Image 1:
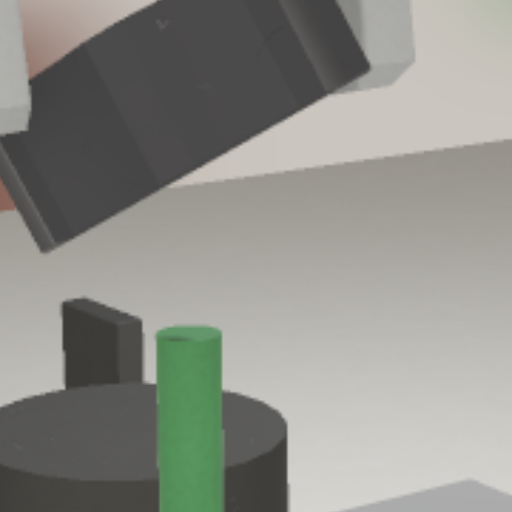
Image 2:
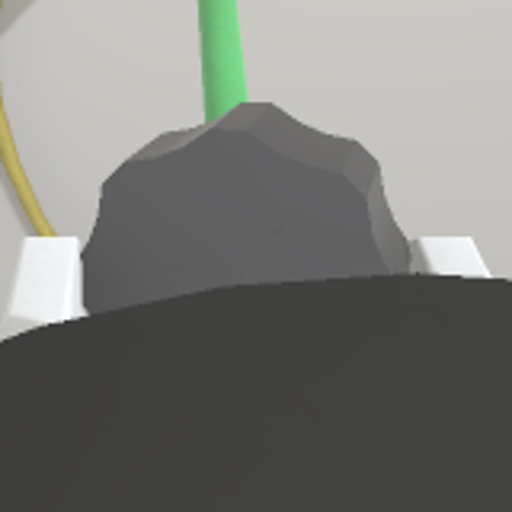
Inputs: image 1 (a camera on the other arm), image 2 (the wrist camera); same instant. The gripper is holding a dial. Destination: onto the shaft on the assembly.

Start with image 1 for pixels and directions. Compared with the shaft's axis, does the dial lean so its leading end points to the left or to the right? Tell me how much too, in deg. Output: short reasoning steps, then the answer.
Leading end at [204, 165]
10 mm back along its center line: [153, 70]
If it were straight, that would be at [202, 55]
The difference has a component of 49.9 px to the left
At about 10.83 px/mm, that's 49.9 / 10.83 = 4.6 mm
Its back end leans asin(4.6 / 10) = 27° that way, so its leading end points to the right
So: right, 27°
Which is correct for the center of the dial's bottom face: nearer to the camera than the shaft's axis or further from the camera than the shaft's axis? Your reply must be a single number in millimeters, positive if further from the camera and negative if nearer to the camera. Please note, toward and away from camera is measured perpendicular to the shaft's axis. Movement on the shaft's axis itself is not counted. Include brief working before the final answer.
Image 1: leading end at [204, 165], shaft at [188, 333]
Image 2: leading end at [257, 249], shaft at [231, 164]
Let g be the gap along the axis, d the offset away from image 1's camera, and s the offset to the right in image 1
s ≈ 1.7 mm
In image 1 it looks 15.7 mm out along the axis: 0.97 g + 0.25 d = 15.7
In image 2 it looks 10.1 mm out along the axis: 0.63 g - 0.59 d + 0.51 s = 10.1
Solving: g = 15.9 mm, d = 1.3 mm
So: 1.3
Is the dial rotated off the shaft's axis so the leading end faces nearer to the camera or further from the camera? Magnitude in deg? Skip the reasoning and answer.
nearer, 9°
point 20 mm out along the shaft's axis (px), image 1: [185, 123]
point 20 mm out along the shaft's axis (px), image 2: [241, 274]
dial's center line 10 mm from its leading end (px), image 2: [237, 280]
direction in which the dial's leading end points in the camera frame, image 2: [0.30, -0.31, 0.90]
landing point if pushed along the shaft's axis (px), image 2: [247, 164]
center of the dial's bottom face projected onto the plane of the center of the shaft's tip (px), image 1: [205, 329]
